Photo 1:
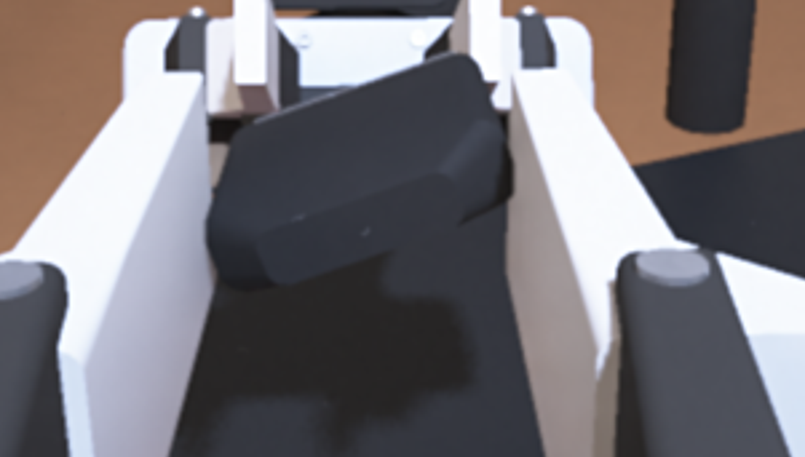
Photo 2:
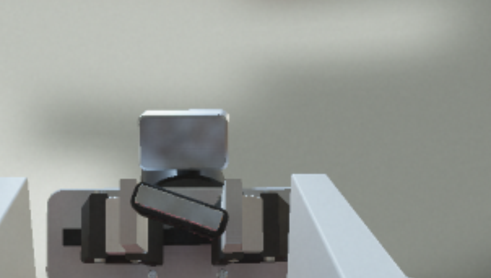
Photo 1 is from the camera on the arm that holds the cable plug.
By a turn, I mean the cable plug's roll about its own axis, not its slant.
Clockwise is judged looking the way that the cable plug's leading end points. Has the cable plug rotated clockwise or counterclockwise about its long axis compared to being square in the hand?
counterclockwise
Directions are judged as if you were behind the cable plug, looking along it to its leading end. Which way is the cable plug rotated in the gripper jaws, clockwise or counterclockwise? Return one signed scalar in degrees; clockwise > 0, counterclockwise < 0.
-19
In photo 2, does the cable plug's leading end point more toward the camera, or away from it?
toward
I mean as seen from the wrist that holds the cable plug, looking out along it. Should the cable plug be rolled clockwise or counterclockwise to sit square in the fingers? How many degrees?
clockwise, 19°
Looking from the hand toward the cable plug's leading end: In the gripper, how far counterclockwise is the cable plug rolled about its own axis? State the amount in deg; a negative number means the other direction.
19
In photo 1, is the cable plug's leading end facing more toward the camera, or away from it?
away
